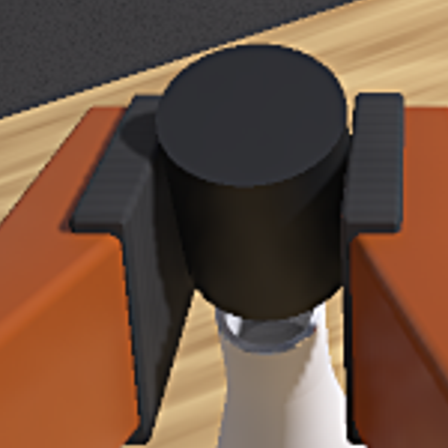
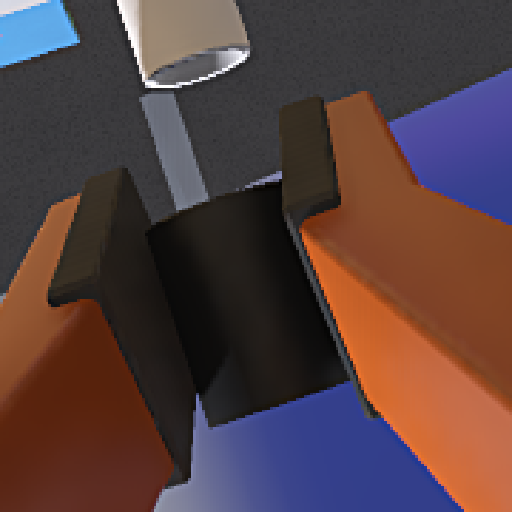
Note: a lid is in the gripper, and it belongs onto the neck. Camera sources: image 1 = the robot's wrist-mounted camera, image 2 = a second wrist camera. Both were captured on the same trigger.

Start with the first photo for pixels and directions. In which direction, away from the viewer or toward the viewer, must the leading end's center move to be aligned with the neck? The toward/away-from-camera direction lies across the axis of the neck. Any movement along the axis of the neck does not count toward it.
Away
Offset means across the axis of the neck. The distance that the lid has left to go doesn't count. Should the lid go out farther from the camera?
Yes
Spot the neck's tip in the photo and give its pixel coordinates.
(269, 307)
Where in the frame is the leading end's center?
(271, 252)
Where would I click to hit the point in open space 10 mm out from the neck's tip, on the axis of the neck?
(261, 252)
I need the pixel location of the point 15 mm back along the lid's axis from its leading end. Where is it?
(257, 153)
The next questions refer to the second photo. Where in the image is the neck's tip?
(198, 68)
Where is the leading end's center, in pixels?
(222, 206)
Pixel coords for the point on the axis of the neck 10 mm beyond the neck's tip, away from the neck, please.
(228, 156)
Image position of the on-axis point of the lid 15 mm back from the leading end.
(270, 346)
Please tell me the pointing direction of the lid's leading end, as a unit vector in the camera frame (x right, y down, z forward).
[-0.32, -0.94, 0.15]
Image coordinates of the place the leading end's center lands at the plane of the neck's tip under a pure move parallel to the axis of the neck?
(176, 67)
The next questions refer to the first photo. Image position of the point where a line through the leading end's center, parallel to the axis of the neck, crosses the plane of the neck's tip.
(282, 336)
